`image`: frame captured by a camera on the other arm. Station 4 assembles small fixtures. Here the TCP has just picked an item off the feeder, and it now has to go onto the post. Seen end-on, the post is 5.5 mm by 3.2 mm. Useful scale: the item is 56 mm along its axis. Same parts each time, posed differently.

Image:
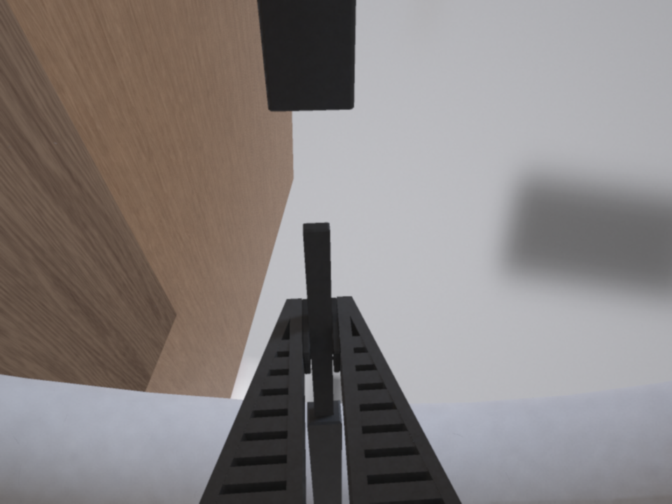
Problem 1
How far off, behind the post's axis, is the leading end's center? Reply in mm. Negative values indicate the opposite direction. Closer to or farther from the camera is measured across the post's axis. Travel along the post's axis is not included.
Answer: 0
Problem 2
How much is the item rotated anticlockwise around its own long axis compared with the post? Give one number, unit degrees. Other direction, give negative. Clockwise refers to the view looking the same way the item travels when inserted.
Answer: 0
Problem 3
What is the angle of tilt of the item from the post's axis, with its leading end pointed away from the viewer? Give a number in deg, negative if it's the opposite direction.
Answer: 0
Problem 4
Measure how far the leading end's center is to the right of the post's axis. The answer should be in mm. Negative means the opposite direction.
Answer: 0
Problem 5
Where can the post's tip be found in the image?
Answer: [316, 225]
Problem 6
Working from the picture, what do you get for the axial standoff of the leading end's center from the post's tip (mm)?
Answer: 25

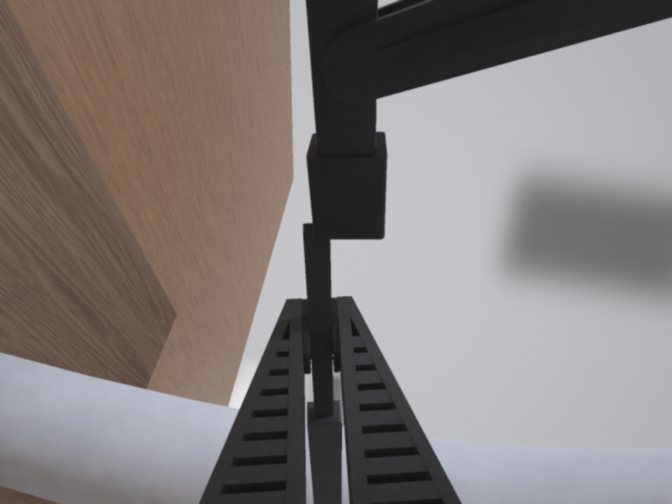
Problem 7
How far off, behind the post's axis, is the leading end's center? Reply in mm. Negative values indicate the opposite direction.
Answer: 0
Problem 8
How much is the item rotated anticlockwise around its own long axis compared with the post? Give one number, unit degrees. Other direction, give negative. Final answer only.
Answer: -7
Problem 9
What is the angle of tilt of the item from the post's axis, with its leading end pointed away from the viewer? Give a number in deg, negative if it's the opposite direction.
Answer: +1
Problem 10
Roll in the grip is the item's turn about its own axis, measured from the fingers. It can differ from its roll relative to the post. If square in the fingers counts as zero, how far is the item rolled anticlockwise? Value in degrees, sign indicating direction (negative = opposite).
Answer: 0
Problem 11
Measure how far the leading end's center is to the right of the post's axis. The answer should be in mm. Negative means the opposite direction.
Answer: +7
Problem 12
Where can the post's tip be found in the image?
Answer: [316, 225]
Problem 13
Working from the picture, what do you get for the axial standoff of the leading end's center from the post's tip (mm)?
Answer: 1

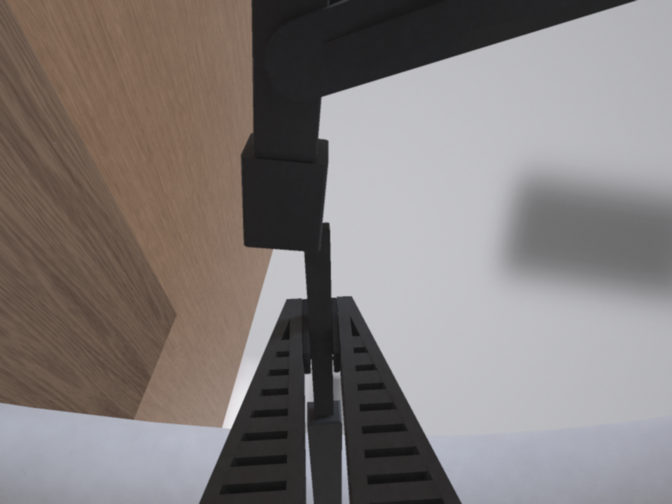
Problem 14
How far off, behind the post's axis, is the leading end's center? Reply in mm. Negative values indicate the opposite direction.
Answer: -5
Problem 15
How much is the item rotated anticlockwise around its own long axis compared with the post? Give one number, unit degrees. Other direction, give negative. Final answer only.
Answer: -3
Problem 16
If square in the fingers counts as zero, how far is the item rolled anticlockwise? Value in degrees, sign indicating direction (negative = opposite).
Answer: -3
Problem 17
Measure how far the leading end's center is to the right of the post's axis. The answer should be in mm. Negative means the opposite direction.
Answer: -6
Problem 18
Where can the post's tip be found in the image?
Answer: [316, 225]
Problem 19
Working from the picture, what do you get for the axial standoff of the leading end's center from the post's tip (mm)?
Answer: 2

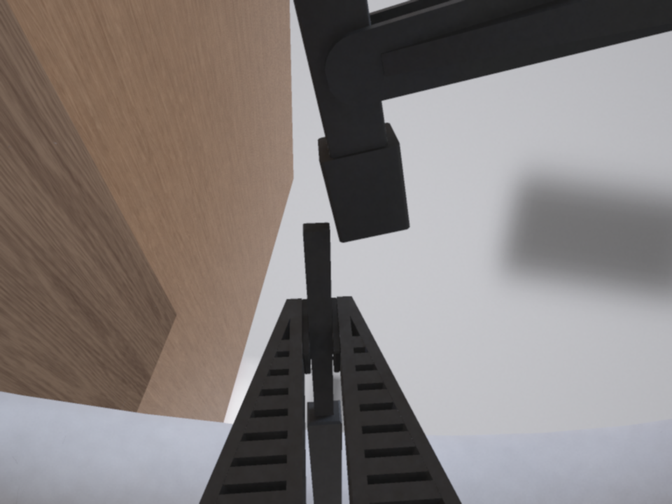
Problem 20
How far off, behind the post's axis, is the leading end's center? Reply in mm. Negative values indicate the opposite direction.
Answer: -1
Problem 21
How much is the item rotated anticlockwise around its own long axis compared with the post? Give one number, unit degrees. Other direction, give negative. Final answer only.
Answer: 0
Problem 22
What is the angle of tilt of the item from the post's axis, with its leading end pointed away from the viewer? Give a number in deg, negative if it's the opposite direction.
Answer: +1
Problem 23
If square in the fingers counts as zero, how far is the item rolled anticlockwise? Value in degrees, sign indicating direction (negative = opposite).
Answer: 0
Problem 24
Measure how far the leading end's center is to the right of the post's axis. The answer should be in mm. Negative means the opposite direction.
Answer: +11
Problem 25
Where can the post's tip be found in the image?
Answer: [316, 225]
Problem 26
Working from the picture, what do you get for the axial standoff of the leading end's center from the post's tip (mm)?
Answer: 1

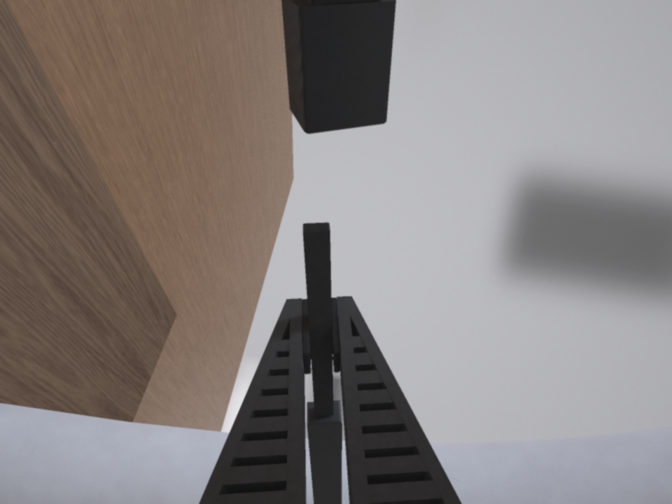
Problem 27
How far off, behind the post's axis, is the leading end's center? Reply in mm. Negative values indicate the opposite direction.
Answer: -3
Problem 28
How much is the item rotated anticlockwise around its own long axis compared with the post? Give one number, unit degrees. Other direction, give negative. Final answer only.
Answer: +14
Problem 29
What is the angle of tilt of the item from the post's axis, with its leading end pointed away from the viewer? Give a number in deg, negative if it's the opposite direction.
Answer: +4
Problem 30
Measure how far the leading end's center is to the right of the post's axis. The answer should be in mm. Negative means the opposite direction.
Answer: +4
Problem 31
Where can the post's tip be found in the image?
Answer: [316, 225]
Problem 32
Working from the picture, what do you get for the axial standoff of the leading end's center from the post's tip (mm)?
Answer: 23

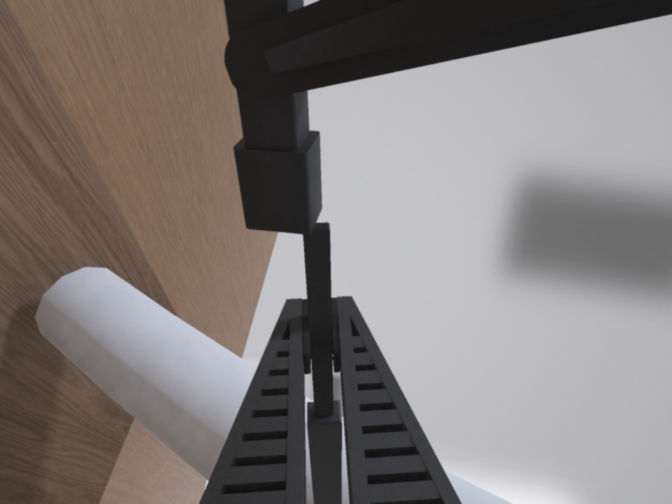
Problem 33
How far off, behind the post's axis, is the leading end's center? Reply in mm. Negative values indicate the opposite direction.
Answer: +3
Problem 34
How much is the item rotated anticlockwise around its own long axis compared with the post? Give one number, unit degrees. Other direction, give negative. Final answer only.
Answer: -14
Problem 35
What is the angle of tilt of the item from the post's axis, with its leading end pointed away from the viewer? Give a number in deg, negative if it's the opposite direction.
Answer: 0
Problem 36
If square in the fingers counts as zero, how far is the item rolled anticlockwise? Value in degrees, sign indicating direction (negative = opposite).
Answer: +14
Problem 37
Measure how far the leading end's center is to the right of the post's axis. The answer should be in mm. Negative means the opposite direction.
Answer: -6
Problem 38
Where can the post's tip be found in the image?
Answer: [316, 225]
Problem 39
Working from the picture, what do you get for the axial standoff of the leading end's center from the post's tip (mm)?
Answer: 0

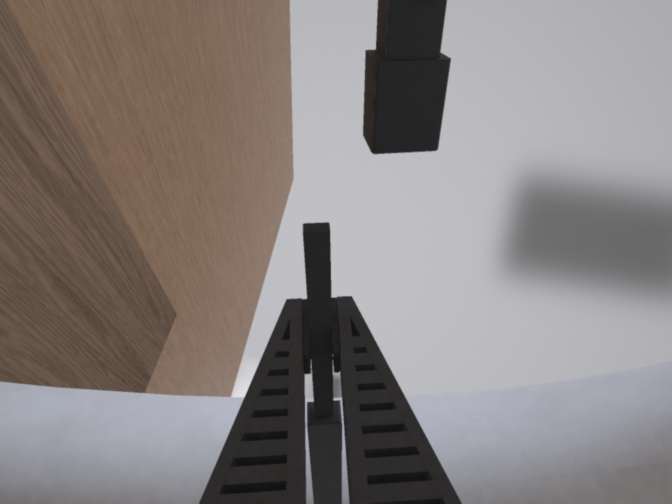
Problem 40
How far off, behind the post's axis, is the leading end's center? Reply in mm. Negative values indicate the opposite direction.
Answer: +13
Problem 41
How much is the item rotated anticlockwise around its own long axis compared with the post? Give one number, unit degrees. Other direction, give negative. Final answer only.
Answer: +3
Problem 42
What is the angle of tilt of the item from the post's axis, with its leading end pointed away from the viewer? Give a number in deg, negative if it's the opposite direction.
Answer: 0
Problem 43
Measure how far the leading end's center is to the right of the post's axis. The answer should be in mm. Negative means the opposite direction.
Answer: +16
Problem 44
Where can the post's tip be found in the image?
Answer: [316, 225]
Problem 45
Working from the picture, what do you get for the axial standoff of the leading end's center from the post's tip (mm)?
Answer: 13

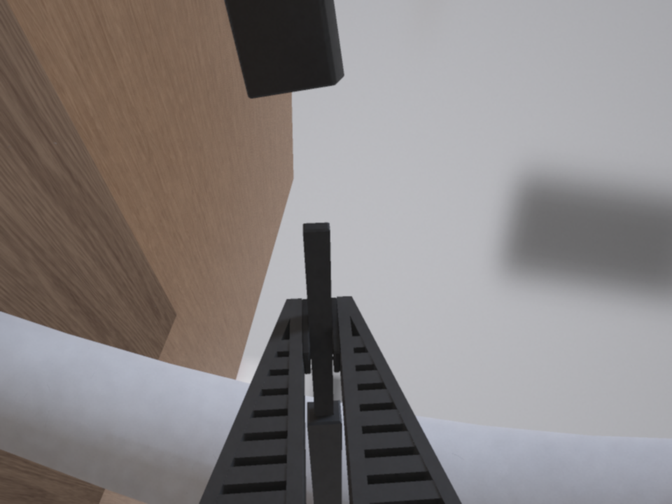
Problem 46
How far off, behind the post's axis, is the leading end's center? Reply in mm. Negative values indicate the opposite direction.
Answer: -3
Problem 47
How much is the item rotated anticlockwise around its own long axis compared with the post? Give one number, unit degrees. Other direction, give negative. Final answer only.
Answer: -10
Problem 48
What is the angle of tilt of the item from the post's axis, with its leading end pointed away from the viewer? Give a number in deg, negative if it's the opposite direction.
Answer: -9
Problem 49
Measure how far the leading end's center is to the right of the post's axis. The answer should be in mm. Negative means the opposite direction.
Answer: -2
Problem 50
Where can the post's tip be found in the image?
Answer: [316, 225]
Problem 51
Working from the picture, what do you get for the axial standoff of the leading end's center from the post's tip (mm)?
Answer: 28
